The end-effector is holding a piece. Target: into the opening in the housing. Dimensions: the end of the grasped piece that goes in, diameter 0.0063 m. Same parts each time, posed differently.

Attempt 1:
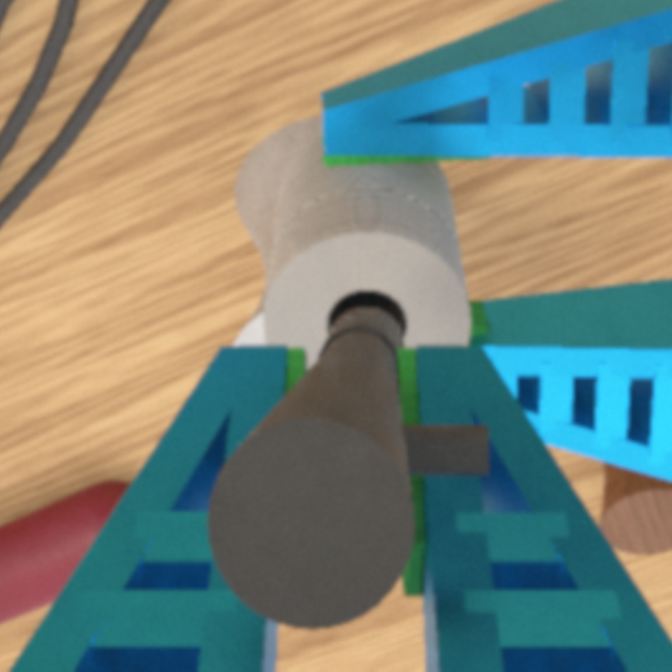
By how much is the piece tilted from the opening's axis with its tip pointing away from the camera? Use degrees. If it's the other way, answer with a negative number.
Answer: +23

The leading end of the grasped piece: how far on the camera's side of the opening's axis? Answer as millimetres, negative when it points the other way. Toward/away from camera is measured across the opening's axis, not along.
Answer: +3

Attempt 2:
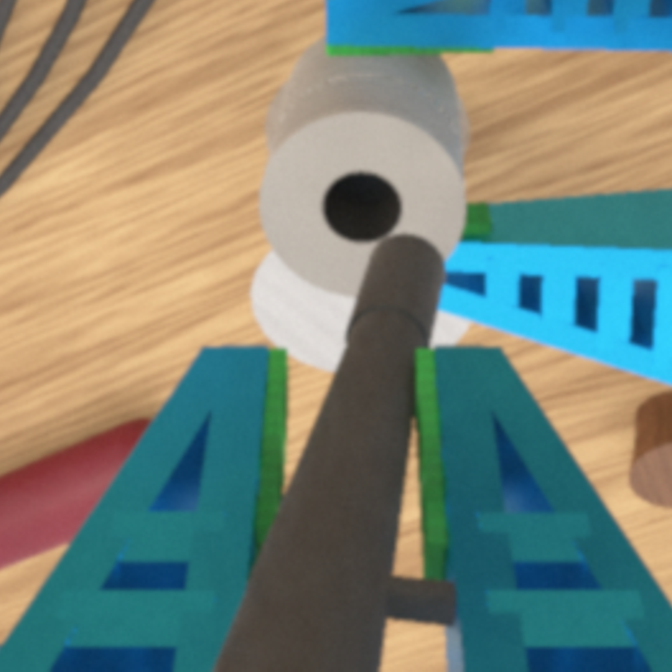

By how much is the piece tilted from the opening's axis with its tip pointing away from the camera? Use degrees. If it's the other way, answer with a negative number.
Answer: -2

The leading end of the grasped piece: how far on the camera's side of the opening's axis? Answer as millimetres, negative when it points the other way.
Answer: 0

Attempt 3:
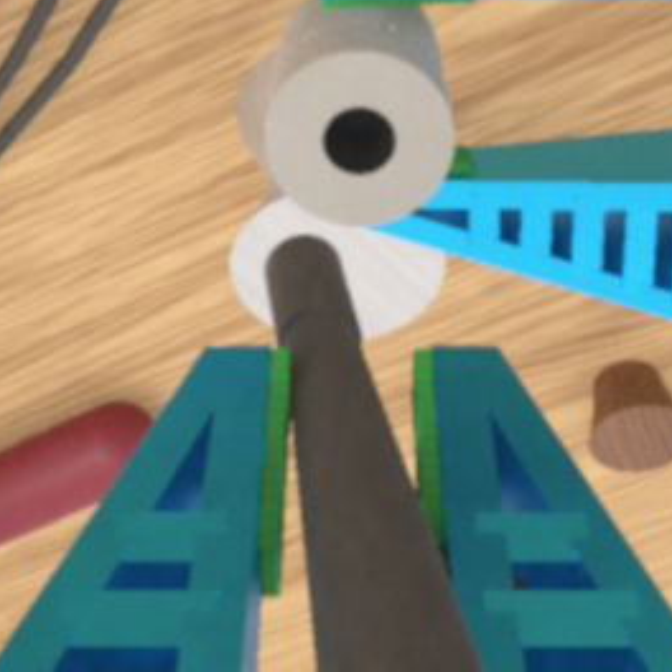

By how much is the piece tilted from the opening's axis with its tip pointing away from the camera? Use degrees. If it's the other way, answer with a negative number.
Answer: -2

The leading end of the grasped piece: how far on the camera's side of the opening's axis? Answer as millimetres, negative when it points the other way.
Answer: -2

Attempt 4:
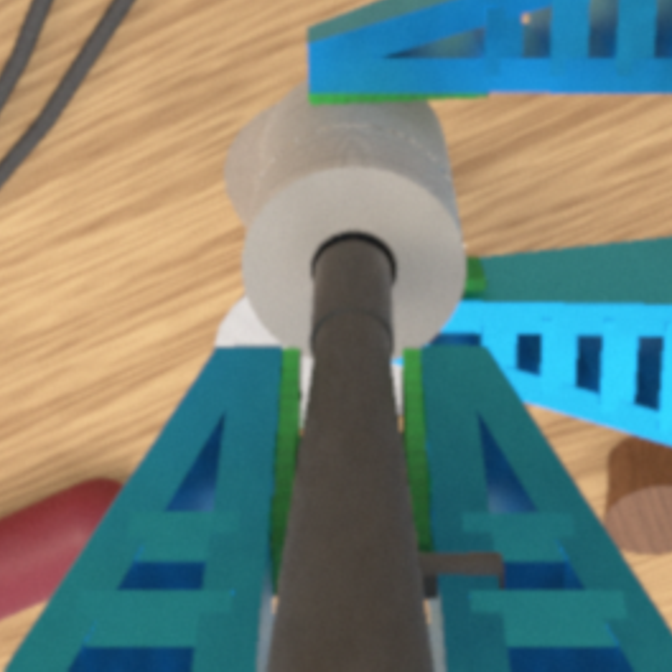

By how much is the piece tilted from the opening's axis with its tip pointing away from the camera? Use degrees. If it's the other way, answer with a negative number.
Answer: 0

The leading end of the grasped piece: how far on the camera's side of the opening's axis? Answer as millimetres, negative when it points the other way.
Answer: 0

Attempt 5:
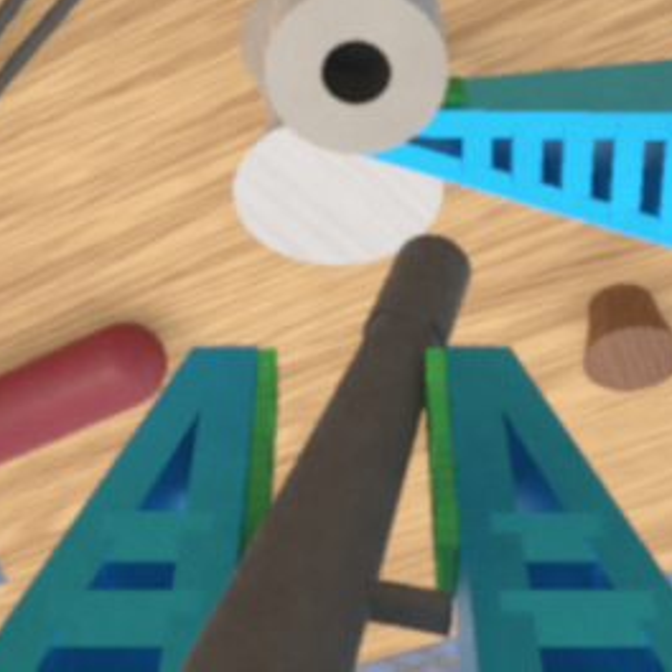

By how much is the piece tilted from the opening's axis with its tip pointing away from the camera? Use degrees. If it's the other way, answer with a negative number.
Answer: +1

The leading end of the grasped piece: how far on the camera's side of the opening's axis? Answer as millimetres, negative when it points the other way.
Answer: -4

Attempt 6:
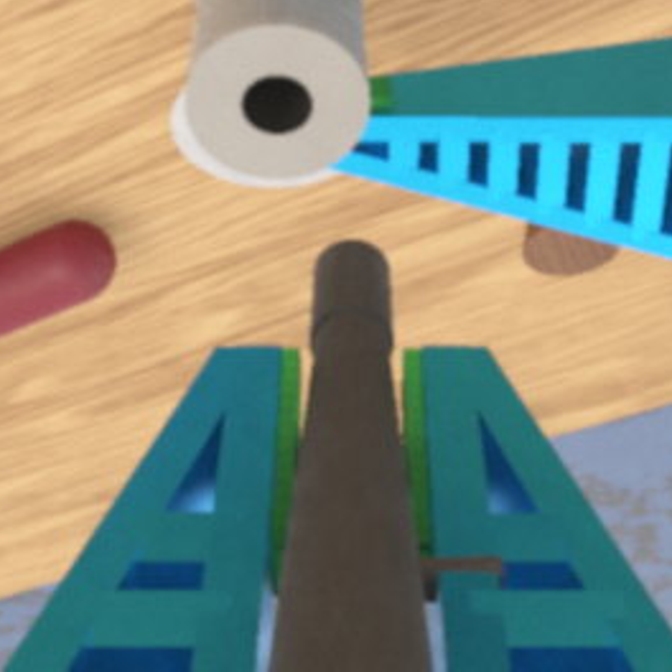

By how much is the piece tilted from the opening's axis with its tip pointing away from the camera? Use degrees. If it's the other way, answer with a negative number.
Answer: +12

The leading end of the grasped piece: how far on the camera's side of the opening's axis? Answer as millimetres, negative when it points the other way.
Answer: +1

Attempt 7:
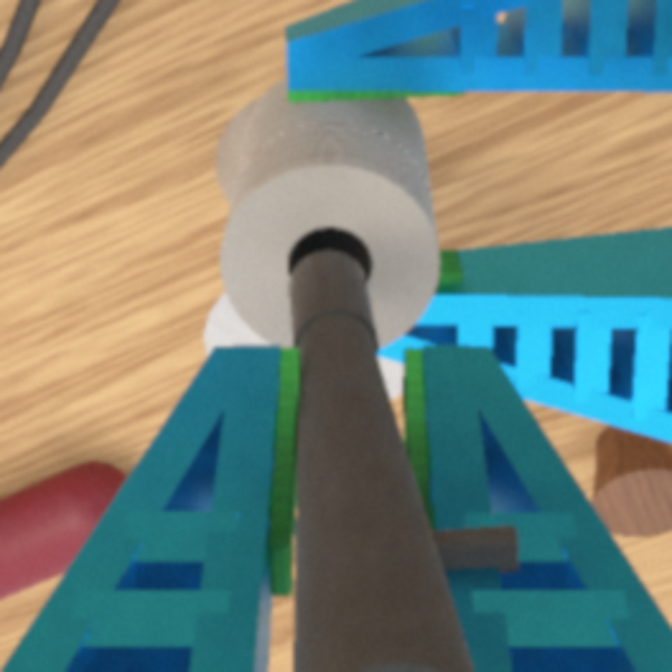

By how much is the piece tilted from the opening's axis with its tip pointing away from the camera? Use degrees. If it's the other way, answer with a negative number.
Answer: +5

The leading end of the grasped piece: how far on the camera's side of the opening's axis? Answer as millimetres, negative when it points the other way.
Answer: 0

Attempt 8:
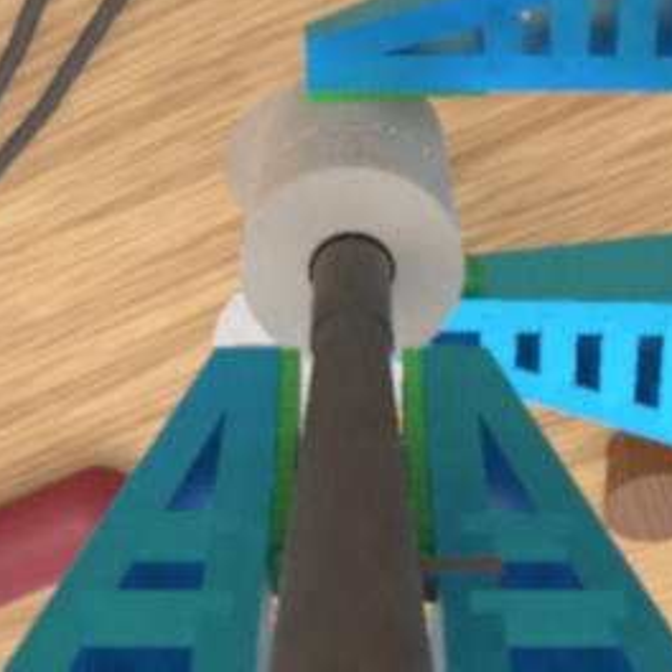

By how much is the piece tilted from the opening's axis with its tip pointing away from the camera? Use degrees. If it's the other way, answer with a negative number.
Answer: 0

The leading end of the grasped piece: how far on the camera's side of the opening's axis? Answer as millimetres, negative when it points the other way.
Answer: 0
